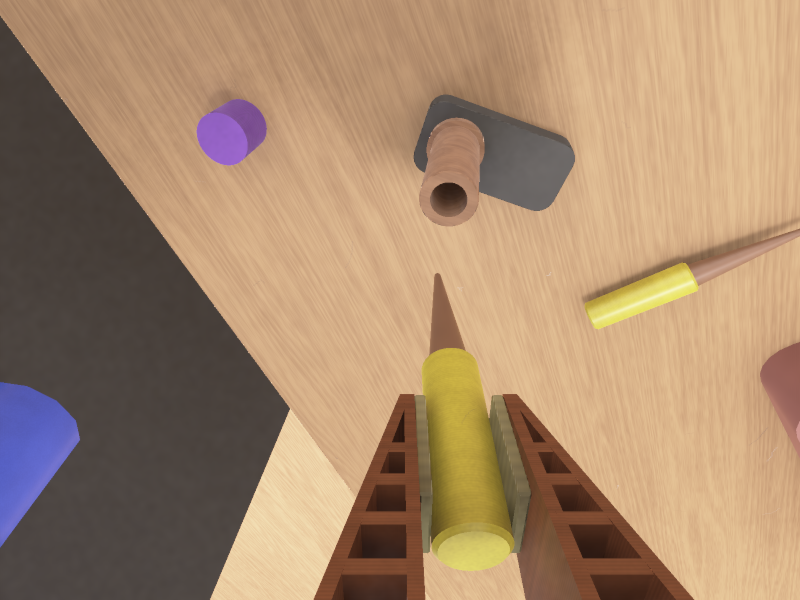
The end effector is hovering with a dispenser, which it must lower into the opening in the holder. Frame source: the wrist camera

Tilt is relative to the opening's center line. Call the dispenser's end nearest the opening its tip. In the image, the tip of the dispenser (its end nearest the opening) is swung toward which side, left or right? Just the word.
left
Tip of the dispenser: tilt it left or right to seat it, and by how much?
Right by 8°
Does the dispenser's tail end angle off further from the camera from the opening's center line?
No
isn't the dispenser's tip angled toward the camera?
no
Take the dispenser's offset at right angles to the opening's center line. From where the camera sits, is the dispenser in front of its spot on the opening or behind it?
behind
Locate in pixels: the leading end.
x=437, y=275
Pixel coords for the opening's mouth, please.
x=448, y=200
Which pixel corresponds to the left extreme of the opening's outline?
x=430, y=197
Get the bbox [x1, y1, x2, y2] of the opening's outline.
[430, 182, 467, 217]
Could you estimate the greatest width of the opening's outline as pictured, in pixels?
37
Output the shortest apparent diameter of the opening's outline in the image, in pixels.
35
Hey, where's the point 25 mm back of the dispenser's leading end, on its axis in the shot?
x=442, y=317
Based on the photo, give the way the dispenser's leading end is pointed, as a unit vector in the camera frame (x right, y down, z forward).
[0.00, -0.55, 0.84]
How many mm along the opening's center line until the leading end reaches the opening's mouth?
7.4 mm
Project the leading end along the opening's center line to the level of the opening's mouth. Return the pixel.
x=439, y=264
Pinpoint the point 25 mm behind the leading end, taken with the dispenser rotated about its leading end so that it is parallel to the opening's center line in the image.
x=431, y=320
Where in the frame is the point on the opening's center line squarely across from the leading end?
x=447, y=209
